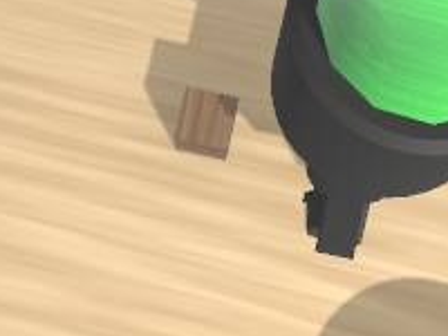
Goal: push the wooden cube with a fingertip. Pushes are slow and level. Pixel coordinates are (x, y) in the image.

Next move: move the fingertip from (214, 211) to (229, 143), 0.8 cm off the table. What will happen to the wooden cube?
It slides, and turns counterclockwise by about 50° (seen from above).
